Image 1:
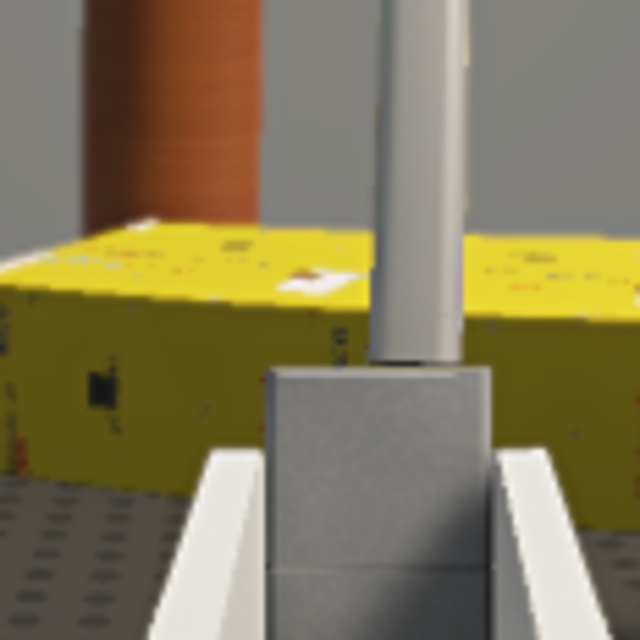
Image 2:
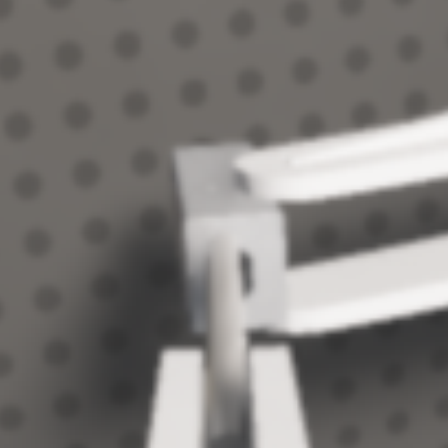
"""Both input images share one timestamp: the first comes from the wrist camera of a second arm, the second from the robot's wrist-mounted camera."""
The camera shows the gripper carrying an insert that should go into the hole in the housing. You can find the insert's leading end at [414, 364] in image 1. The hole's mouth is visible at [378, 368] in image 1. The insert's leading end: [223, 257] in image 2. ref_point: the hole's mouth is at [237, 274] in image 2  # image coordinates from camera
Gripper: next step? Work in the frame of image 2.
Swing the insert's rear end 4 degrees right and 3 degrees away from the camera, pivoting on its leading end. Move the insert 1 mm right and 3 mm away from the camera. Then slide it straight in.
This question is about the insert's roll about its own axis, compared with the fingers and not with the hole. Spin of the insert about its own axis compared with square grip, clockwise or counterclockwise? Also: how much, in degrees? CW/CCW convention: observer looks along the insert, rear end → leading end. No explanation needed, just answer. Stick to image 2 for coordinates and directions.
0 degrees
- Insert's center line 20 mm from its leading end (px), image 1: [420, 138]
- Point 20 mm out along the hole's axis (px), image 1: [378, 137]
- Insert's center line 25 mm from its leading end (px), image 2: [224, 310]
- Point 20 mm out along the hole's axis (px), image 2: [250, 321]
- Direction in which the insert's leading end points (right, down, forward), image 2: [0.02, 0.00, 1.00]
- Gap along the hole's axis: 0 mm
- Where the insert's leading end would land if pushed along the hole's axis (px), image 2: [223, 256]
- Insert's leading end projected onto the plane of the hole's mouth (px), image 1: [414, 368]
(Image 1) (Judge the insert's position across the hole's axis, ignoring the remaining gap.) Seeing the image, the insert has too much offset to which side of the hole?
The right
